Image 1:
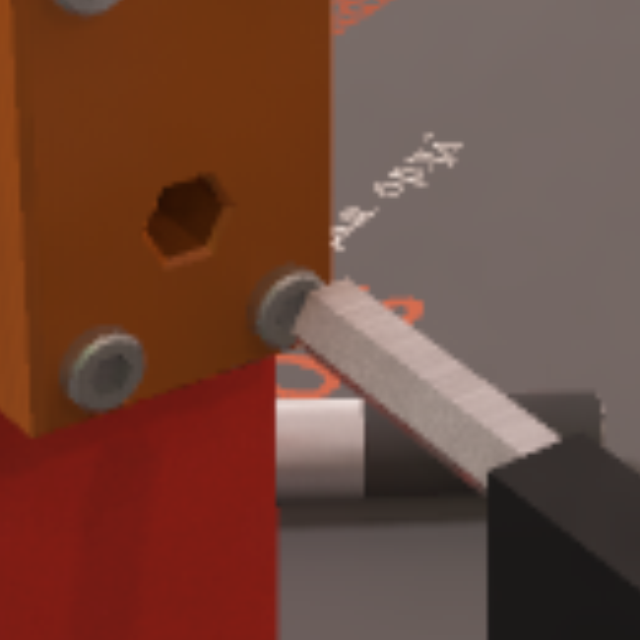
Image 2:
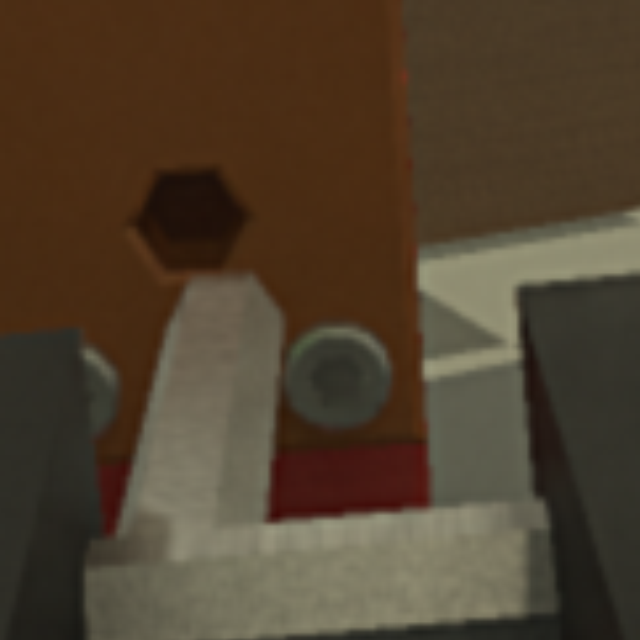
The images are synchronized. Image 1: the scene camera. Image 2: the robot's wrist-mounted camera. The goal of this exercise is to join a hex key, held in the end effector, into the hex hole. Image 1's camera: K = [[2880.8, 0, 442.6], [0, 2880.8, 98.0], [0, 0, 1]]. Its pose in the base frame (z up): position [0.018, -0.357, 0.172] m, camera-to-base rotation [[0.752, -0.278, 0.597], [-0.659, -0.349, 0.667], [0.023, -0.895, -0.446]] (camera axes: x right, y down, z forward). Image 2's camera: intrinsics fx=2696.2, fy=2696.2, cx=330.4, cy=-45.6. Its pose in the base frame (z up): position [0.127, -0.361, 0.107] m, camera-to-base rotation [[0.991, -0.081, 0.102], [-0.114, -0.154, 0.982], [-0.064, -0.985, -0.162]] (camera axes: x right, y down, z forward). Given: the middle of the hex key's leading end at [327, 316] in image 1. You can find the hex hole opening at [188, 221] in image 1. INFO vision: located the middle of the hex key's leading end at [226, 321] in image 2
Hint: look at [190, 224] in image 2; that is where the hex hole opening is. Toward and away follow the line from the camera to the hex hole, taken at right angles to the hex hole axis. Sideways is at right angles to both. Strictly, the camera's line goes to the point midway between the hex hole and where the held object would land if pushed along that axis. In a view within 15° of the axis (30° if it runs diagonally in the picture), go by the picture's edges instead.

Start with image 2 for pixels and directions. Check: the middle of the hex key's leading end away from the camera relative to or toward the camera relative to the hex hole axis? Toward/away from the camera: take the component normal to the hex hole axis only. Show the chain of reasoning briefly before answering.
Image 2: tip at [226, 321], hex hole at [190, 224]
Image 1: tip at [327, 316], hex hole at [188, 221]
Let g be the gap along the axis, d the offset away from image 2's camera, and s the offset to the right in image 2
s ≈ 2.7 mm
In image 2 it looks 5.2 mm out along the axis: 0.26 g + 0.97 d - 0.03 s = 5.2
In image 1 it looks 12.5 mm out along the axis: 0.66 g + 0.46 d + 0.59 s = 12.5
Solving: g = 15.7 mm, d = 1.2 mm
So: Away
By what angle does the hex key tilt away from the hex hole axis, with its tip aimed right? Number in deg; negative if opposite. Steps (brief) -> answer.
Tip at [226, 321]
30 mm back along its center line: [195, 498]
If it were straight, that would be at [214, 513]
The difference has a component of 19.8 px left
At about 21.75 px/mm, that's 19.8 / 21.75 = 0.9 mm
Its rear end leans asin(0.9 / 30) = 2° that way, so its tip points right
So: 2
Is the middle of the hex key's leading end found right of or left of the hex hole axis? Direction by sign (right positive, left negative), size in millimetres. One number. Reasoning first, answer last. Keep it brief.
Tip at [226, 321], hex hole at [190, 224]
Gap along the axis ≈ 15.7 mm
Pushed straight in, it lands at [230, 247]
Its miss has a component of 42.5 px right
Scale that way ≈ 15.96 px/mm
Offset = 42.5 / 15.96 = 2.7 mm
So: 2.7
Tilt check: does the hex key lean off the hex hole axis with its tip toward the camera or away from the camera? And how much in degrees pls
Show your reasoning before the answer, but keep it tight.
If it were straight, the hex key would be seen about 17° from end-on
It's seen about 16° from end-on
Its rear end leans 17 - 16 = 1° toward the camera, so its tip points away from the camera
So: Away, 1 degree
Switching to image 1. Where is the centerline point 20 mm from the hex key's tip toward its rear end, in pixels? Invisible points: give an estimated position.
[480, 435]
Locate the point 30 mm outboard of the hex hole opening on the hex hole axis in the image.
[411, 393]
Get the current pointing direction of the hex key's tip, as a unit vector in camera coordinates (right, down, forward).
[-0.56, -0.36, 0.74]
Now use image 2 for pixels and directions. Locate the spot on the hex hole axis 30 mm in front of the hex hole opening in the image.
[172, 375]
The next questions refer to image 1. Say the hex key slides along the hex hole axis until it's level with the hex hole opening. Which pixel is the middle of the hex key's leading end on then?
[215, 230]
